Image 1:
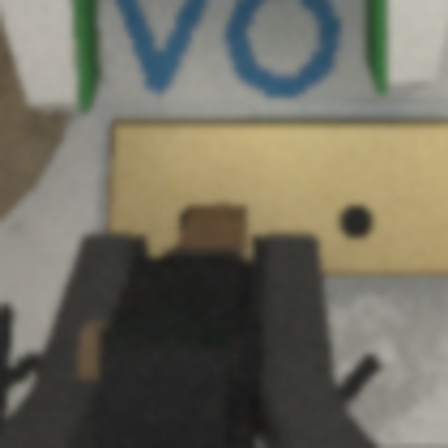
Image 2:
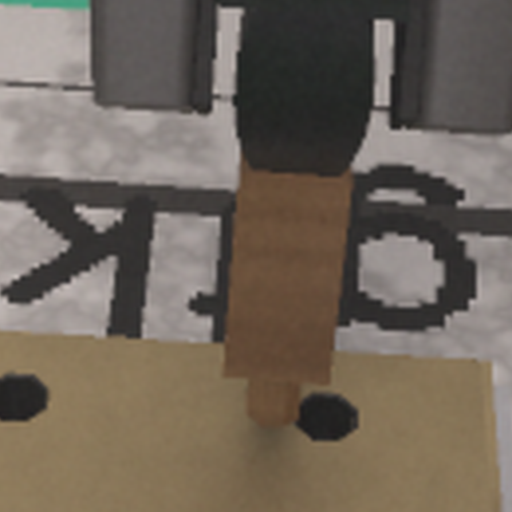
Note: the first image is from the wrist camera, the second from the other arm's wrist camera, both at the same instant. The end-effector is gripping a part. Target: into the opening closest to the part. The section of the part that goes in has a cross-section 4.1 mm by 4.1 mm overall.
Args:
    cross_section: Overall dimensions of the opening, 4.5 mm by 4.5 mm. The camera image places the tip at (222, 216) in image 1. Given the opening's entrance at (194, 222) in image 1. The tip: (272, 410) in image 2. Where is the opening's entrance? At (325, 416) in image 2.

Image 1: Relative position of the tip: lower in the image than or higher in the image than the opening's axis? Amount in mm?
Higher, 1.0 mm
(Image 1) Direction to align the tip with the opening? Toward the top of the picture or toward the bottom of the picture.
Down
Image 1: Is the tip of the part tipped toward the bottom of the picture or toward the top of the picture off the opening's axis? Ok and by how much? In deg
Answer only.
Up, 8.8°
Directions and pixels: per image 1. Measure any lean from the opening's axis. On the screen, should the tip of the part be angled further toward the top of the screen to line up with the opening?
No
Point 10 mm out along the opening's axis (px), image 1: (187, 231)
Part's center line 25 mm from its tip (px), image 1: (204, 273)
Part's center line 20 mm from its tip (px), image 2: (292, 194)
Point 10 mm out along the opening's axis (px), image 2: (335, 326)
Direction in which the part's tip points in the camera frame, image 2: [-0.06, 0.86, 0.50]
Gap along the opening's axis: 1.5 mm
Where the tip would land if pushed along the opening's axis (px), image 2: (271, 423)
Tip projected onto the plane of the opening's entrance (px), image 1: (223, 214)
